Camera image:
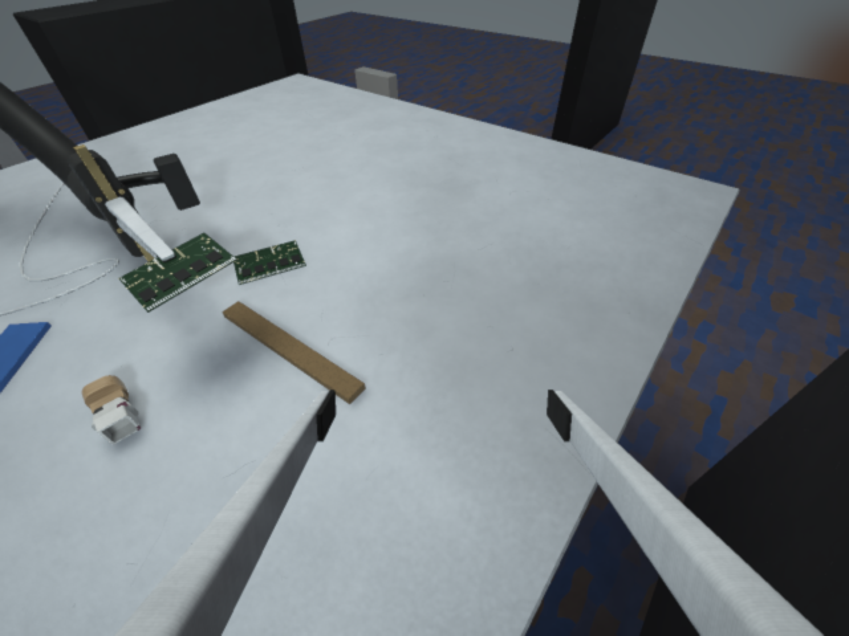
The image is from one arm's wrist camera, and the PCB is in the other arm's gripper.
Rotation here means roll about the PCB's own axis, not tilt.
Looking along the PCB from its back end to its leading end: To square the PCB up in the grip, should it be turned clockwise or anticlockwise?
anticlockwise

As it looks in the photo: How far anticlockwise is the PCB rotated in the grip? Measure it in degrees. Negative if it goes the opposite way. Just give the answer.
4

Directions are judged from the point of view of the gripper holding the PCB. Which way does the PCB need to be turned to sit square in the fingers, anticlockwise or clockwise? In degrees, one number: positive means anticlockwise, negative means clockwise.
4
